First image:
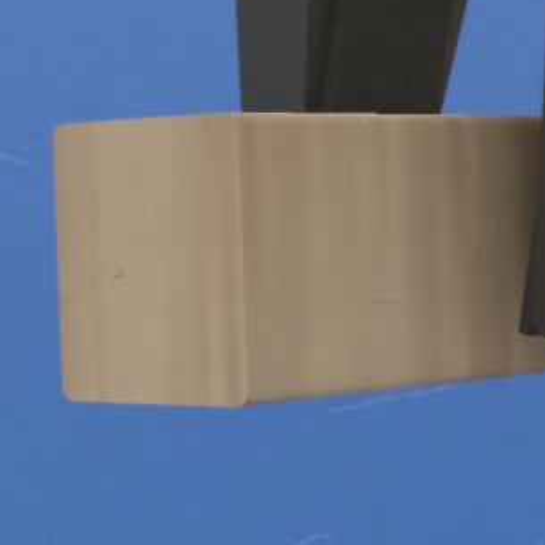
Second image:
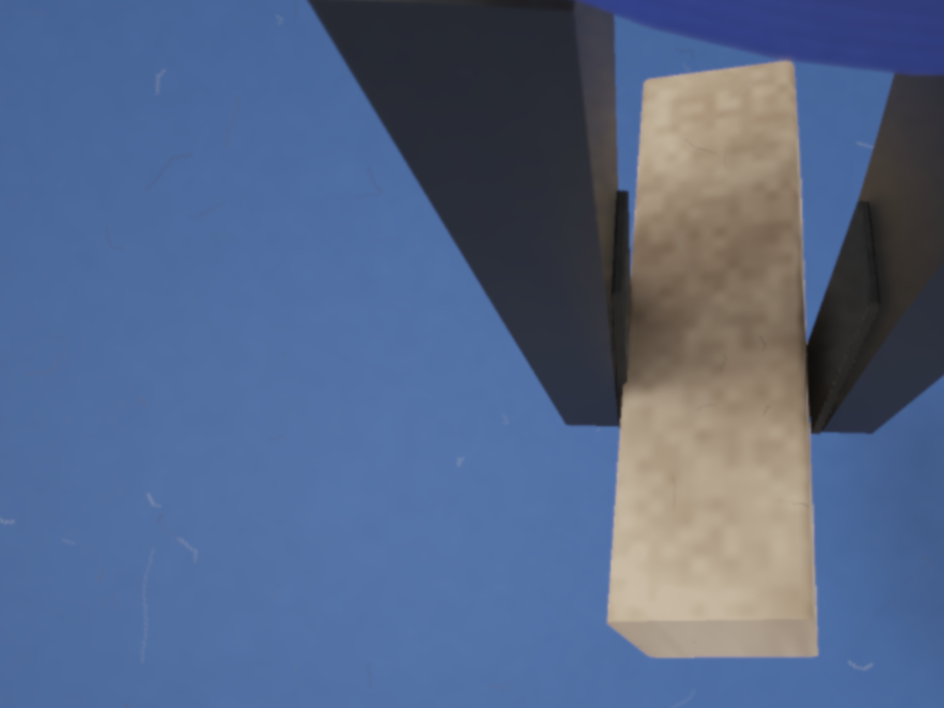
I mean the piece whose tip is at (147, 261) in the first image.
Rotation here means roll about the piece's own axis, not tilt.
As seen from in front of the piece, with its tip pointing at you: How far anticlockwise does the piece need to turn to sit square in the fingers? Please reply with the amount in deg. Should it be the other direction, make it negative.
-13

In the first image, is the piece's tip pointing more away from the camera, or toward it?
toward

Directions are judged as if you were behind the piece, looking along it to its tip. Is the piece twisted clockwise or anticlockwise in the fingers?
clockwise

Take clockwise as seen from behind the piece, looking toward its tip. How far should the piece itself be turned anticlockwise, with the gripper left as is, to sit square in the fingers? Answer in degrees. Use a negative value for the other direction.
+13

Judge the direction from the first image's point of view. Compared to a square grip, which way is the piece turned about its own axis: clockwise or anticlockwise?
anticlockwise
